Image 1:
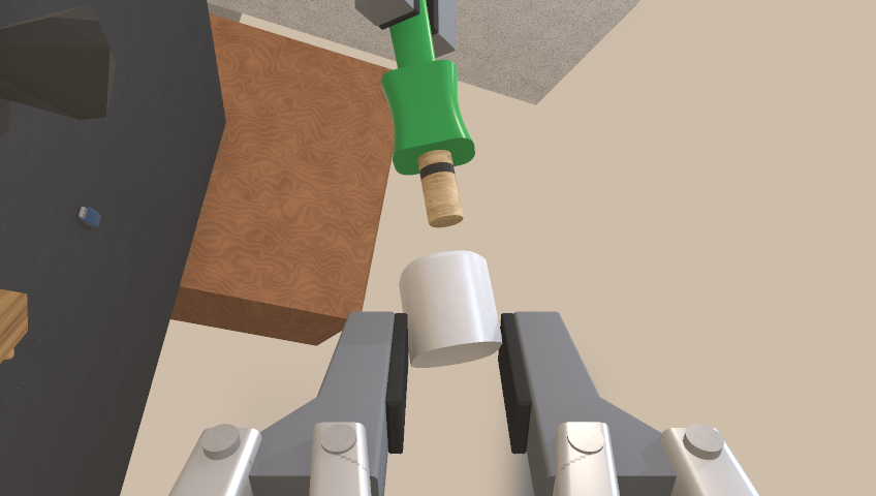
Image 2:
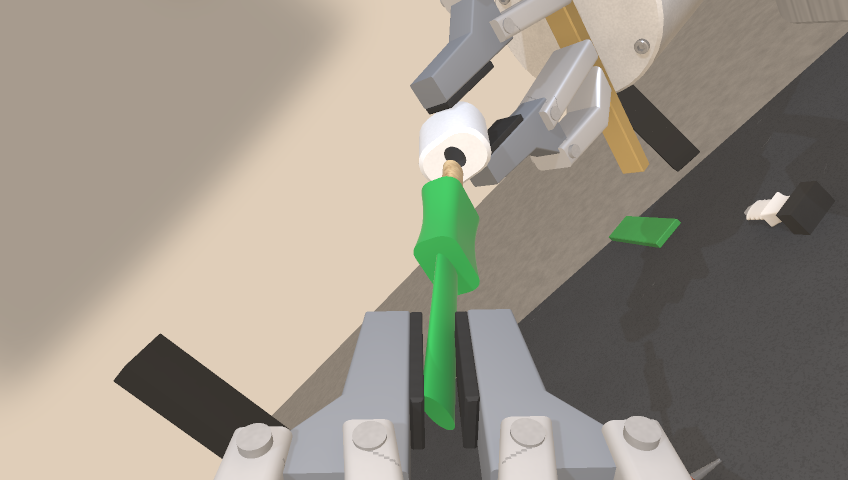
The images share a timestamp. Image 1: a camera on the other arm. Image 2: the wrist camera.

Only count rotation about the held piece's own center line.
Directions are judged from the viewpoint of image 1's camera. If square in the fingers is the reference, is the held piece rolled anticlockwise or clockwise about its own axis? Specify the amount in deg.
Clockwise, 26.4°
